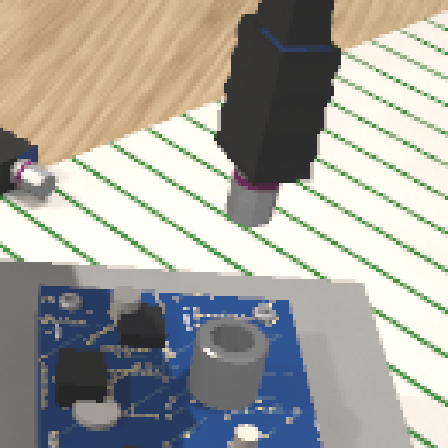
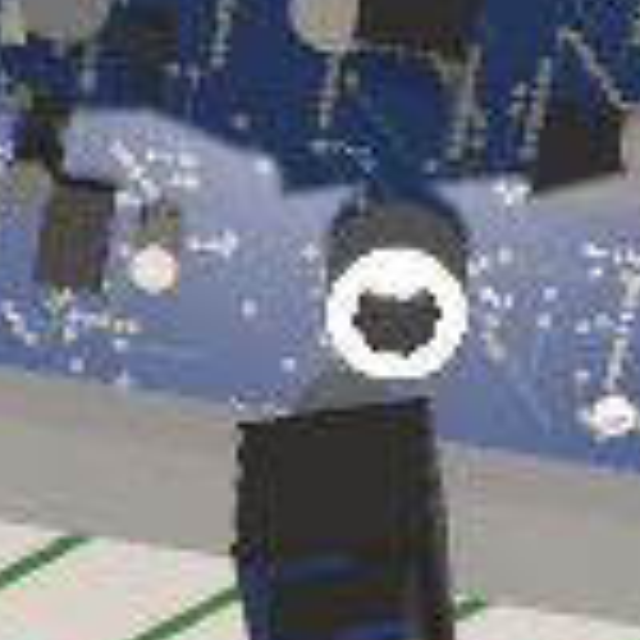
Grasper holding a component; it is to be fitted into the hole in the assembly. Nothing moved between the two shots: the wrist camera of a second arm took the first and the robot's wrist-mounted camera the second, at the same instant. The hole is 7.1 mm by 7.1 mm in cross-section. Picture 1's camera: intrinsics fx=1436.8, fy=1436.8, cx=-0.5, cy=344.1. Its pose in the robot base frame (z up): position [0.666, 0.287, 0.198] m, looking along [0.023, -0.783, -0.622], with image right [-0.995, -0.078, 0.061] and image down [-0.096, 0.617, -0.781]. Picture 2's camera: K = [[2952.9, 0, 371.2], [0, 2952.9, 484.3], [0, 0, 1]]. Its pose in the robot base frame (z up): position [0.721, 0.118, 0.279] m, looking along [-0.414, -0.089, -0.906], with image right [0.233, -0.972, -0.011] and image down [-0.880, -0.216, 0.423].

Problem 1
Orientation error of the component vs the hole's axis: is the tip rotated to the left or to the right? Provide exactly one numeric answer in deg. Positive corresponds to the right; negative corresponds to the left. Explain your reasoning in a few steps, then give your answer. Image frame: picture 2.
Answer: Tip at (342,410)
30 mm back along its center line: (345,613)
If it were straight, that would be at (333,598)
The difference has a component of 11.6 px to the right
At about 15.58 px/mm, that's 11.6 / 15.58 = 0.7 mm
Its rear end leans asin(0.7 / 30) = 1° that way, so its tip points to the left
=> -1

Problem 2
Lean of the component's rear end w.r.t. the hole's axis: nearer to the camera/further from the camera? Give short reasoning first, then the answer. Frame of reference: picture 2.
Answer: If it were straight, the component would be seen about 24° from end-on
It's seen about 26° from end-on
Its rear end leans 26 - 24 = 2° further from the camera, so its tip points nearer to the camera
=> further

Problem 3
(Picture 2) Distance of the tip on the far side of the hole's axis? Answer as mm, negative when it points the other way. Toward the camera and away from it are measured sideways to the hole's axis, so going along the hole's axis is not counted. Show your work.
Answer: Picture 2: tip at (342,410), hole at (396,315)
Picture 1: tip at (248,215), hole at (232,338)
Let g be the gap along the axis, d the offset away from picture 2's camera, and s the offset to the right in picture 2
s ≈ -4.0 mm
In picture 2 it looks 7.0 mm out along the axis: 0.37 g + 0.93 d + 0.02 s = 7.0
In picture 1 it looks 18.7 mm out along the axis: 0.8 g + 0.22 d + 0.56 s = 18.7
Solving: g = 27.0 mm, d = -3.1 mm
=> -3.1
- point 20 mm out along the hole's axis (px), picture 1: (253,238)
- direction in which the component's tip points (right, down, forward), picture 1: [-0.09, 0.80, 0.60]
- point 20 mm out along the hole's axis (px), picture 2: (395,413)
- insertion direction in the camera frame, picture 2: [0.01, -0.42, 0.91]
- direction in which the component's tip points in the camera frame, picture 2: [-0.01, -0.46, 0.89]
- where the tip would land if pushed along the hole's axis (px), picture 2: (349,278)
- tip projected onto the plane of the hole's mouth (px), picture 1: (220,354)
